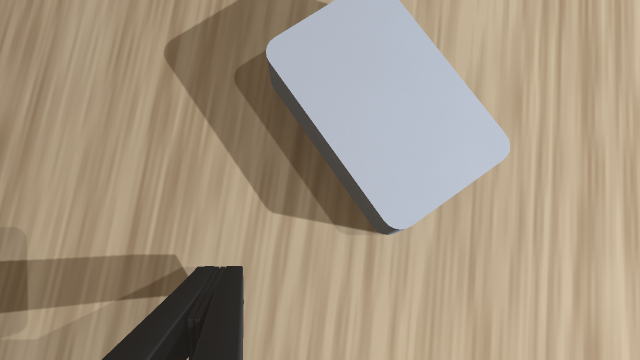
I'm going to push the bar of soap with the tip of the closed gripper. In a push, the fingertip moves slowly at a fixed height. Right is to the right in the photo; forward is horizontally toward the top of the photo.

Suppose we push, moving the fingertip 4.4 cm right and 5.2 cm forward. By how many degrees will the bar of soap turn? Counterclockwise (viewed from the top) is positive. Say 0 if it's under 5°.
0

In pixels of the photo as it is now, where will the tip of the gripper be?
[351, 136]
